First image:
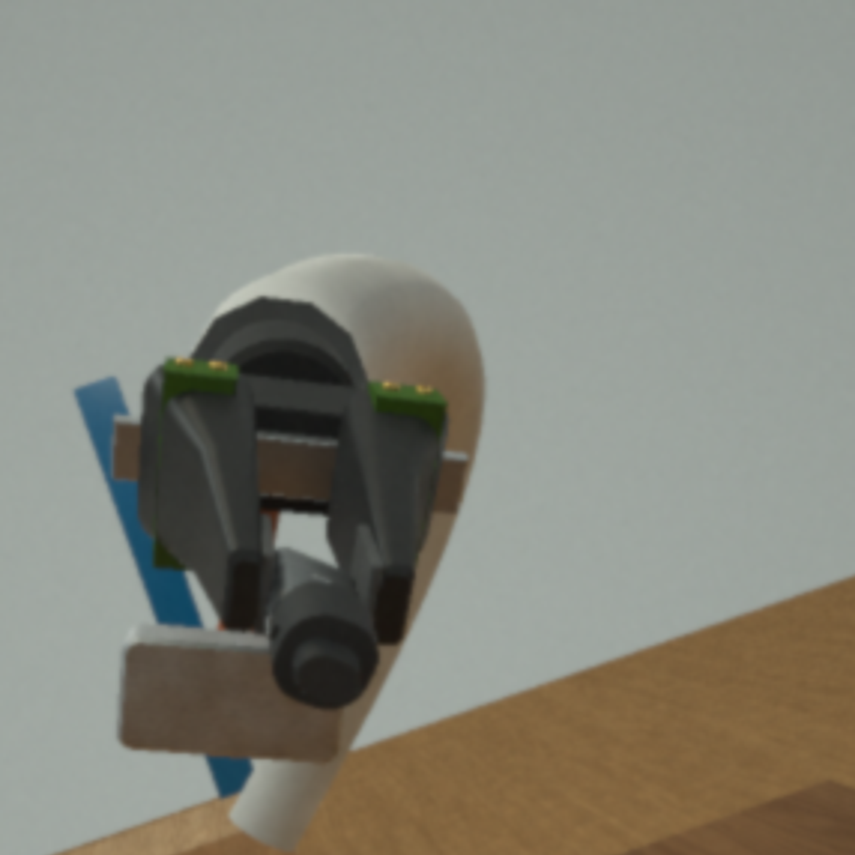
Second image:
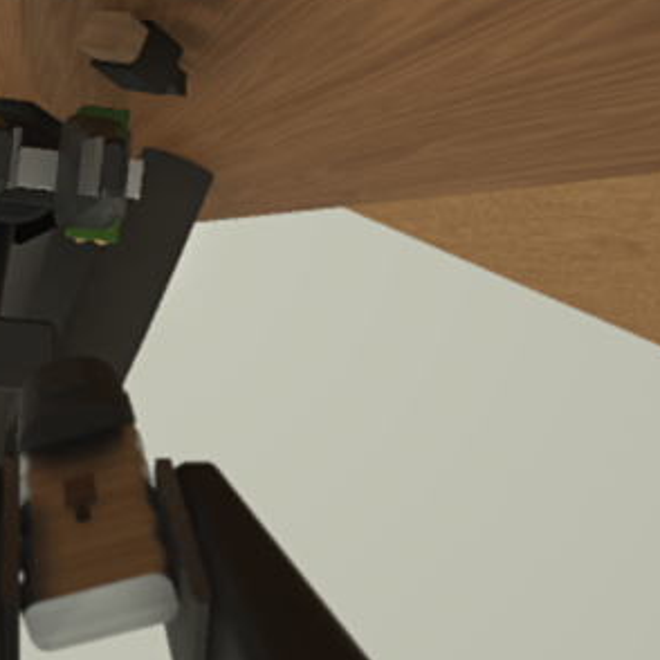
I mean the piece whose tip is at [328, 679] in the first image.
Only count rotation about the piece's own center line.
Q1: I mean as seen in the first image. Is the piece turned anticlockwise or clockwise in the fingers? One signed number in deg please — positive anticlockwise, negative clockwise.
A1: -17

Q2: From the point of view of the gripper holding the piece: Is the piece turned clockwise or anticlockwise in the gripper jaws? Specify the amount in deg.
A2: 17° anticlockwise

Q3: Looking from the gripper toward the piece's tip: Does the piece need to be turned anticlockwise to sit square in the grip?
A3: no
